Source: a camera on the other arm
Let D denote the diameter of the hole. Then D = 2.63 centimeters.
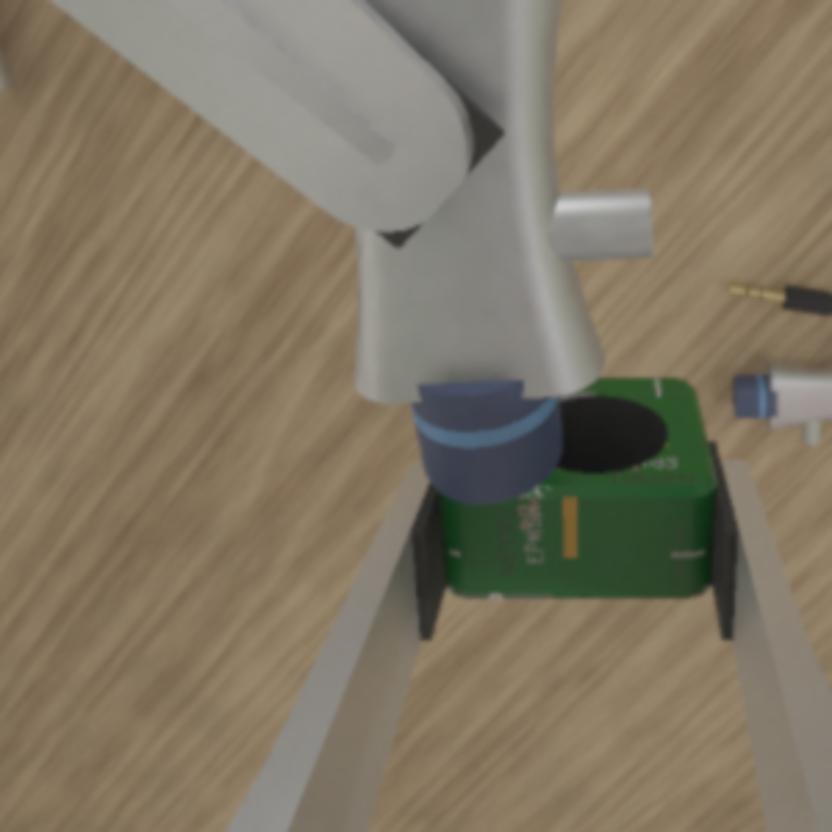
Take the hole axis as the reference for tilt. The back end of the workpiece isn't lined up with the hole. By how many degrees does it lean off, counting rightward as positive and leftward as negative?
-3.7°
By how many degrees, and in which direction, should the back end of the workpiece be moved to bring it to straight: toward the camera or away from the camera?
9.1°, away from the camera
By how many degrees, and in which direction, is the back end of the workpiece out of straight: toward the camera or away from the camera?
9.1°, toward the camera
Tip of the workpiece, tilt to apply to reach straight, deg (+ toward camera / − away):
9.1°
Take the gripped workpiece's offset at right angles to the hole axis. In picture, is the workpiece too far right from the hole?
No
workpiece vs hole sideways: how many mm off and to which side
18 mm, left
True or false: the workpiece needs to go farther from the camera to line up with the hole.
True
